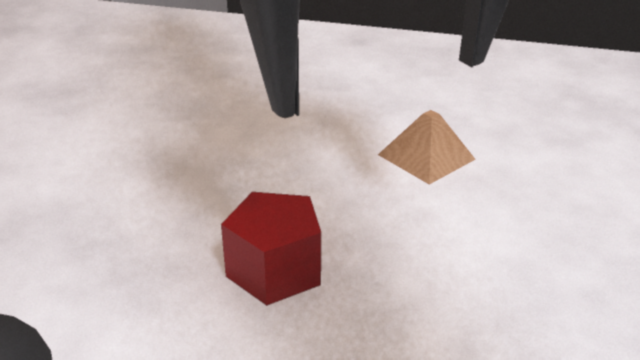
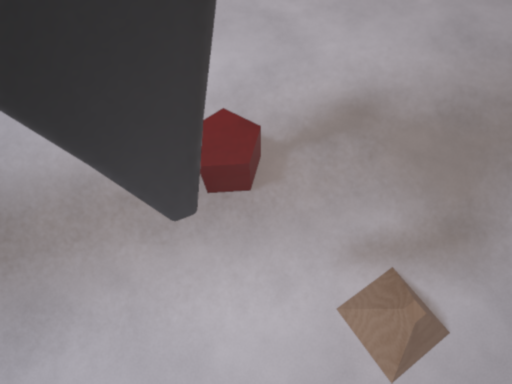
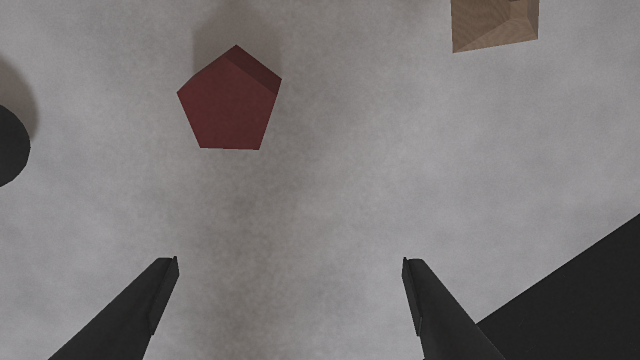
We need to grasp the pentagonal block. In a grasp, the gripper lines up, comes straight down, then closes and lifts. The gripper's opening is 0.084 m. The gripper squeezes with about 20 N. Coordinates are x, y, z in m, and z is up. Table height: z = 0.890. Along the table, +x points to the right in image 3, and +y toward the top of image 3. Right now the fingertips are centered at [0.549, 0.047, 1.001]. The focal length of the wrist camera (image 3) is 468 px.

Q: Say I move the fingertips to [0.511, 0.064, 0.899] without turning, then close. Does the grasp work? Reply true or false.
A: true
